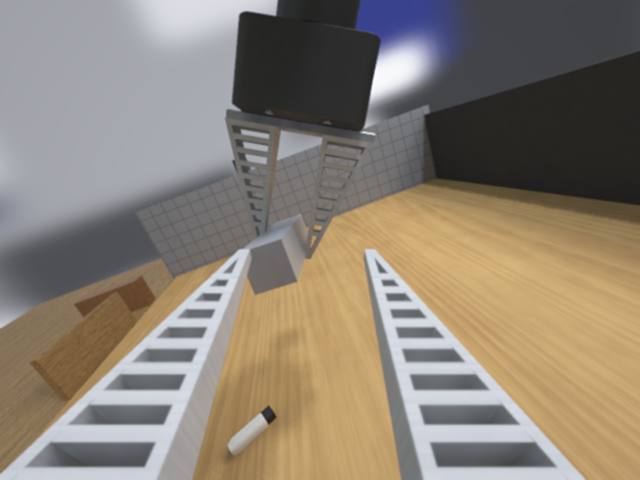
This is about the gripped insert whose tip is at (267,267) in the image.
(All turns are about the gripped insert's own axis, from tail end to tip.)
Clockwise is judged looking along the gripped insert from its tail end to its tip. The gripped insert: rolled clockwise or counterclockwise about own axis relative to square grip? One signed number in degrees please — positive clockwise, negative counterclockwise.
28
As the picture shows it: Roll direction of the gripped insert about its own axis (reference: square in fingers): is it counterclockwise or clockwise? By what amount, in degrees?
counterclockwise, 28 degrees
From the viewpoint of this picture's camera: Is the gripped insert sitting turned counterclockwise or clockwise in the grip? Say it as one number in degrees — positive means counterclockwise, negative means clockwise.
28
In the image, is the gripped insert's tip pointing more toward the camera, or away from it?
toward
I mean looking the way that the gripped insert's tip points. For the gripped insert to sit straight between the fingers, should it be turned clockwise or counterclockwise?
counterclockwise
